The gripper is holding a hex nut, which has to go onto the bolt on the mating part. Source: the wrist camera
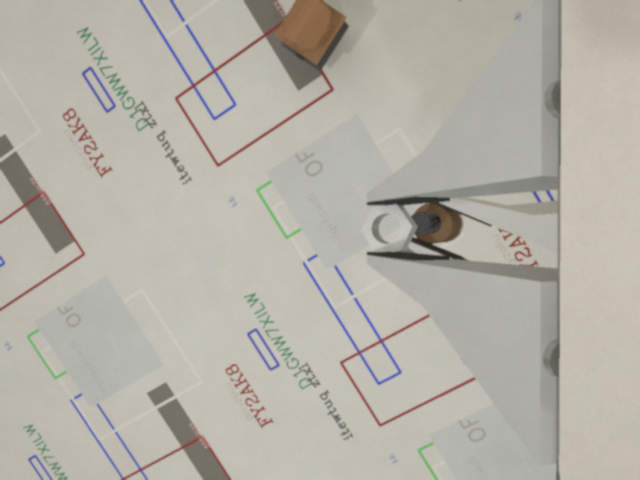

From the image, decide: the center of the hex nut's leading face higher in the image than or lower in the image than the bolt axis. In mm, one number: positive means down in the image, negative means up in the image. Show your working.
Leading end at (392, 228), bolt at (419, 222)
Gap along the axis ≈ 29.1 mm
Pushed straight on, it lands at (416, 228)
Its miss has a component of 5.8 px down in the image
Scale that way ≈ 2.91 px/mm
Offset = 5.8 / 2.91 = 2.0 mm
So: 2.0

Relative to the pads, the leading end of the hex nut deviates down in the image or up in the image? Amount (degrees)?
0°

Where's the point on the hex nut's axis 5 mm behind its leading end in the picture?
(387, 228)

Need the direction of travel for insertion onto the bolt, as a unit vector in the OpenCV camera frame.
[0.41, 0.00, 0.91]

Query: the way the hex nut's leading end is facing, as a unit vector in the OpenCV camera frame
[0.41, 0.00, 0.91]

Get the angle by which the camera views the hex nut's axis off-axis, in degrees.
16°
